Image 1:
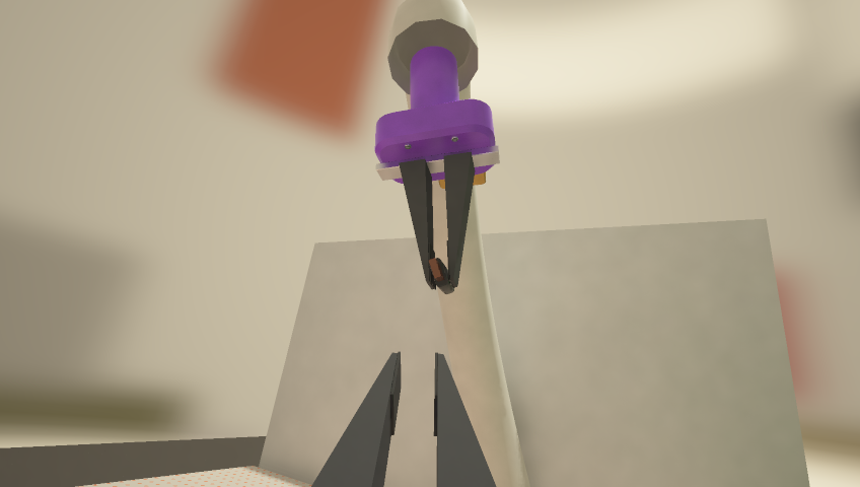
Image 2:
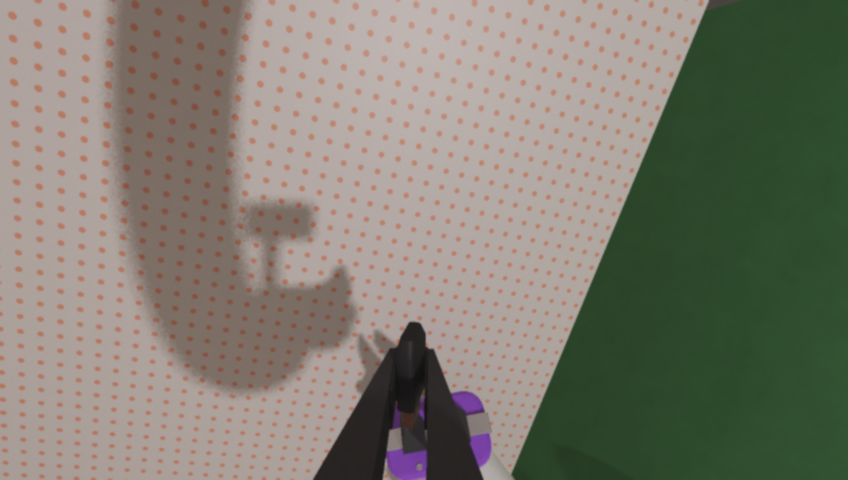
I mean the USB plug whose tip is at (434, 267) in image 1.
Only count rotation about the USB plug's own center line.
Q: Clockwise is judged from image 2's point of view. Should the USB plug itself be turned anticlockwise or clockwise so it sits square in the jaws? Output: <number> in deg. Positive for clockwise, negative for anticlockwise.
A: -15.3
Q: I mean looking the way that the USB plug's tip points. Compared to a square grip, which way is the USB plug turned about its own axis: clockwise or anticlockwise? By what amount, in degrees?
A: 15.3° clockwise
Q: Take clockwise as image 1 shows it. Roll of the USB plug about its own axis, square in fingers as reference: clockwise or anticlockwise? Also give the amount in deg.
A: 15.3° anticlockwise
